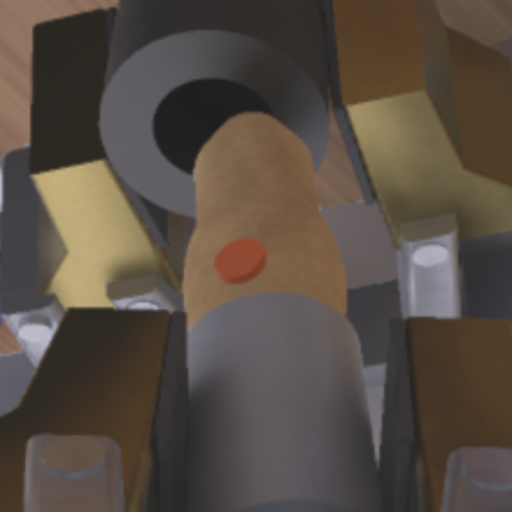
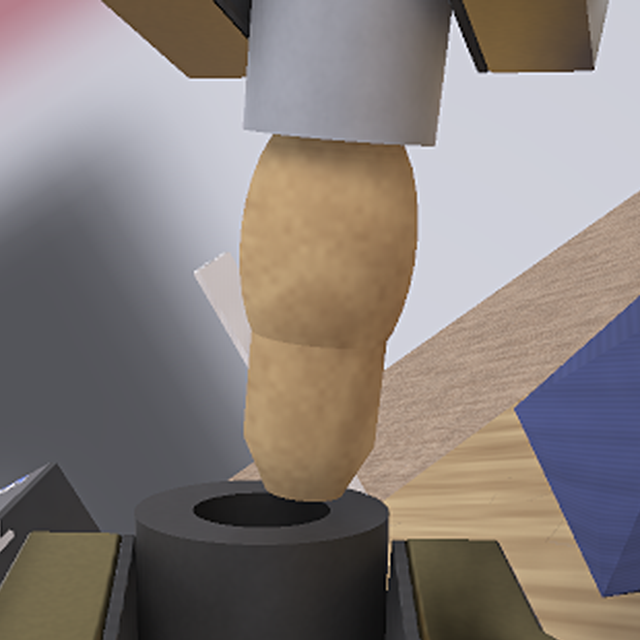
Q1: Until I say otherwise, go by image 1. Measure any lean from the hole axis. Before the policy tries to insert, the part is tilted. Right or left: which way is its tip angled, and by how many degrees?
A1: Left, 5 degrees
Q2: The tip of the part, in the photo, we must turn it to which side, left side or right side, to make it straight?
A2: right
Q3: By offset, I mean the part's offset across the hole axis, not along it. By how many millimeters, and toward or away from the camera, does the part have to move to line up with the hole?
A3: 1 mm away from the camera.
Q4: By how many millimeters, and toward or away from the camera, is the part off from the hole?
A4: 1 mm toward the camera.
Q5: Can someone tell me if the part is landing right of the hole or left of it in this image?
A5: It's landing right of it.
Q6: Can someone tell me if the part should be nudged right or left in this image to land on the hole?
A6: It should be nudged left.
